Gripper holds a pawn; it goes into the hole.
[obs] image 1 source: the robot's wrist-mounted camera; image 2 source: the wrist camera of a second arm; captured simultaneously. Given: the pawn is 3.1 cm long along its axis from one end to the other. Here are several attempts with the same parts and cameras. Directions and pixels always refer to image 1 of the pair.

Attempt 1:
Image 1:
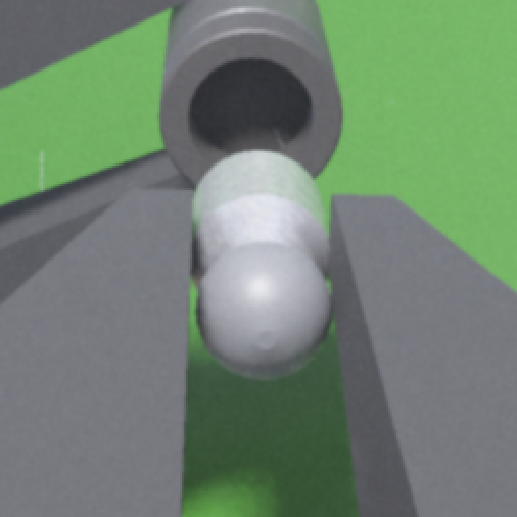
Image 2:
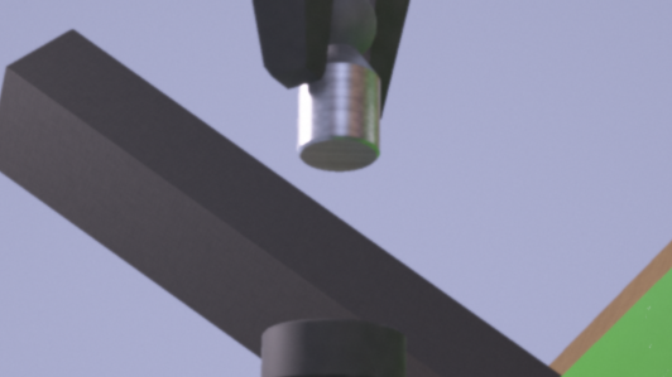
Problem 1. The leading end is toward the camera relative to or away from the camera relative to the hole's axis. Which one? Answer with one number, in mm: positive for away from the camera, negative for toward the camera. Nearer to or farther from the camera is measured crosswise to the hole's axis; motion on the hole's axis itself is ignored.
0.1
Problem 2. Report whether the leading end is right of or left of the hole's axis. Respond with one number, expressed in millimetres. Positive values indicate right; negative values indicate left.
0.0
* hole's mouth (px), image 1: (251, 118)
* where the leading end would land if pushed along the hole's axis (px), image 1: (250, 119)
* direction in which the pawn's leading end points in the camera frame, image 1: [-0.02, -0.24, 0.97]

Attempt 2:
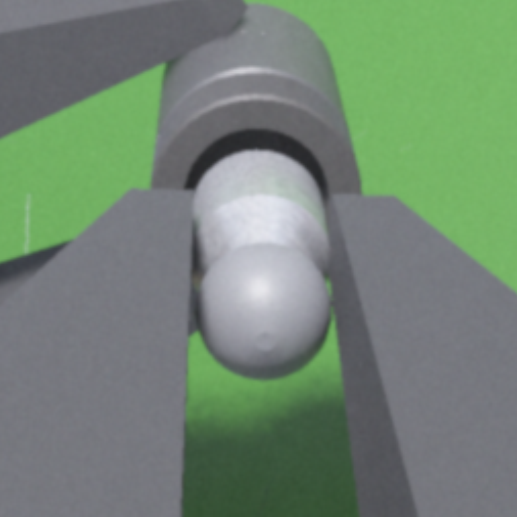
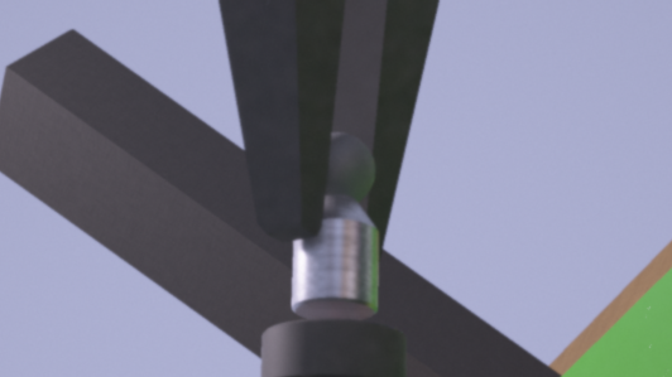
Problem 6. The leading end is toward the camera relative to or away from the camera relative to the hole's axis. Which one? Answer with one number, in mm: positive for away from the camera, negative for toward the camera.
0.0
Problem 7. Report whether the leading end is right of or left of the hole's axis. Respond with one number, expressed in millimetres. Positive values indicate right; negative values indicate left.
0.0
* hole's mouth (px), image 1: (256, 197)
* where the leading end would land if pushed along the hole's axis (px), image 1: (256, 197)
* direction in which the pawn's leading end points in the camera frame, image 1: [-0.02, -0.25, 0.97]

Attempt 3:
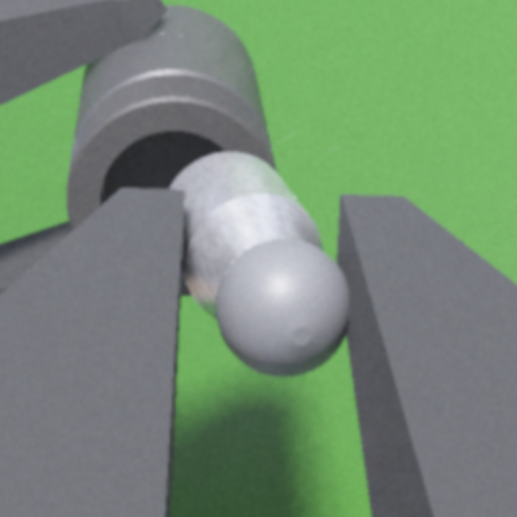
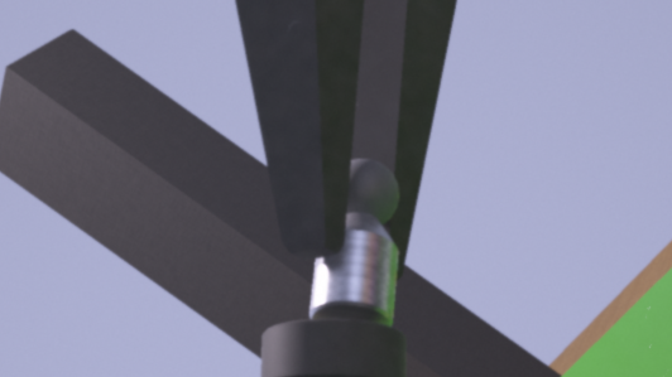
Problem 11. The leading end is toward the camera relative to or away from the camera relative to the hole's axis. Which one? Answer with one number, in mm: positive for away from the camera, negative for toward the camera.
0.5
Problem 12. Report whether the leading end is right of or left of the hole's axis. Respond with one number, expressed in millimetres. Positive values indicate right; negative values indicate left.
5.4
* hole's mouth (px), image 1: (173, 199)
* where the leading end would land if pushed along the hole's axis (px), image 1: (223, 200)
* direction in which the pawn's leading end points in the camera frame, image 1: [-0.23, -0.23, 0.94]

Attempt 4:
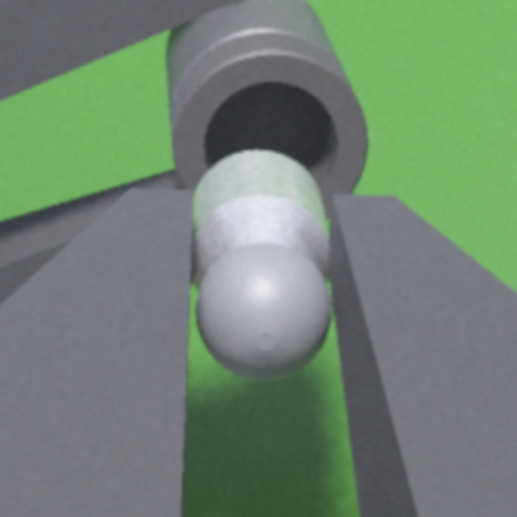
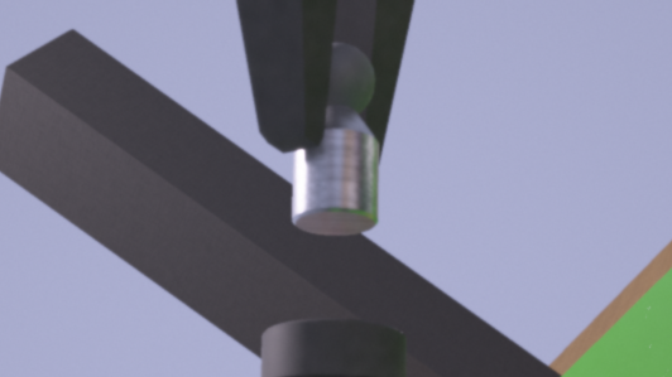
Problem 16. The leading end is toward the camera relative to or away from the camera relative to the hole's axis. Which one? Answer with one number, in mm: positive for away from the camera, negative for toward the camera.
0.5
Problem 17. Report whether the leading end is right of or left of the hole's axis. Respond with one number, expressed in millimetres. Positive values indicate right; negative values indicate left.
-3.2
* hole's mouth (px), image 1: (271, 146)
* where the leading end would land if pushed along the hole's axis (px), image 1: (245, 156)
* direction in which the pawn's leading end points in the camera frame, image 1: [-0.02, -0.25, 0.97]

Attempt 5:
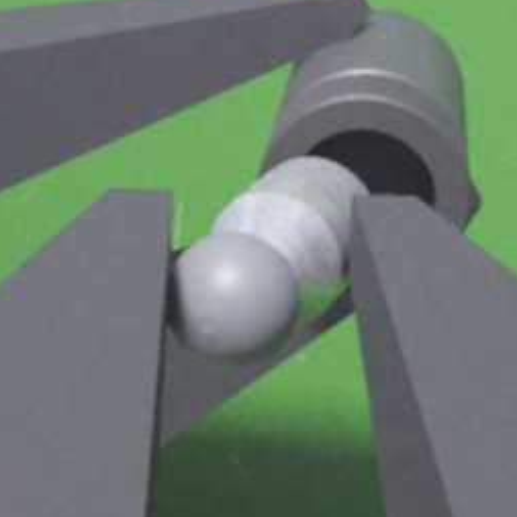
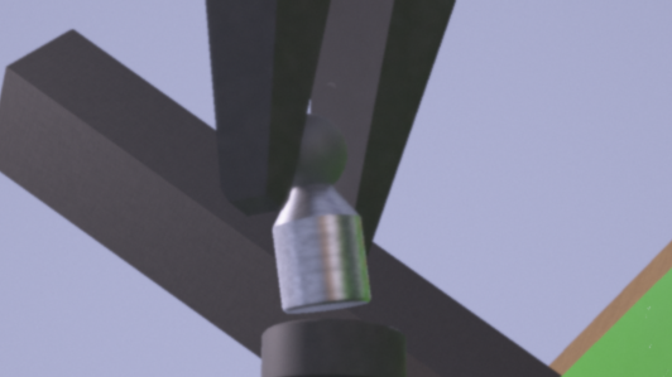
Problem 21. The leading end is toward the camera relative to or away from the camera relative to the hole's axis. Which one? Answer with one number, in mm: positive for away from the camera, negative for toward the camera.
1.9
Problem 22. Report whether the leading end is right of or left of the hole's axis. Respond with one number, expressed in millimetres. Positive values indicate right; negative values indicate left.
-4.6
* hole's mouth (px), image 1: (362, 199)
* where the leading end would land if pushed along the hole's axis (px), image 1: (318, 208)
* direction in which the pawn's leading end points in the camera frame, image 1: [0.35, -0.18, 0.92]
